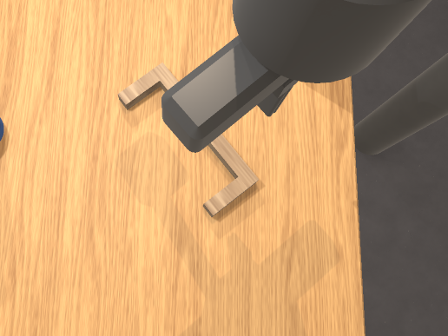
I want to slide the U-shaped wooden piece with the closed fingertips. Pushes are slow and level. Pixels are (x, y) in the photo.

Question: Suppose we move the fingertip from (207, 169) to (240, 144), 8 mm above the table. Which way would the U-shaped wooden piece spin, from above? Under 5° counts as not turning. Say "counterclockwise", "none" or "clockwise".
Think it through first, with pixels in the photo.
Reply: In the photo, it goes mostly right.
The center of mass is at (195, 131).
The push's line passes below the center of mass.
Pushing right, below the center of mass, turns it counterclockwise.
Answer: counterclockwise
